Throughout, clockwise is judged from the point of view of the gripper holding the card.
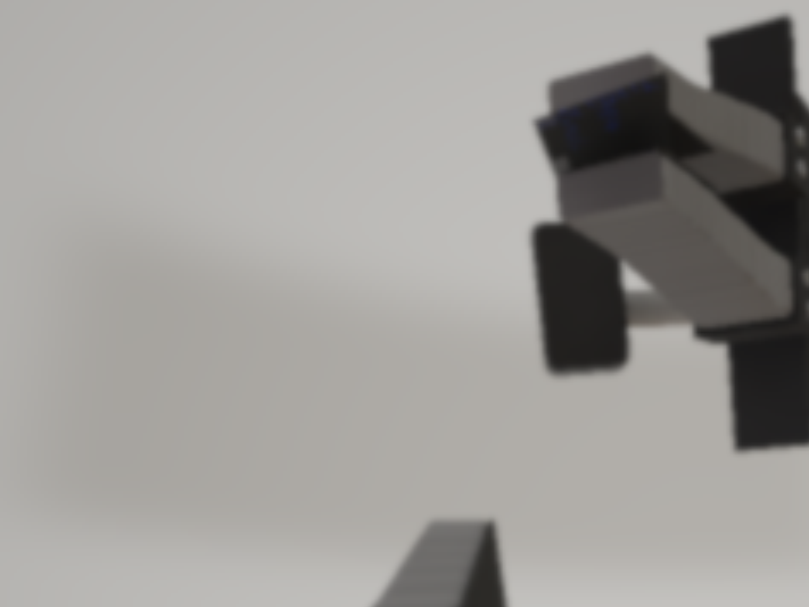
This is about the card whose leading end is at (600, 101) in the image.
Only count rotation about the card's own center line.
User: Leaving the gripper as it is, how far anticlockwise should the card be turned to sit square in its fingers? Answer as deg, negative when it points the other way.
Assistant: 16
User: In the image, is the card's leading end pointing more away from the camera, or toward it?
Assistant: Toward
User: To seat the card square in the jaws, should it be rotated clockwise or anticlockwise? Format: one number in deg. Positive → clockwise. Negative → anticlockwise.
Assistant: -16
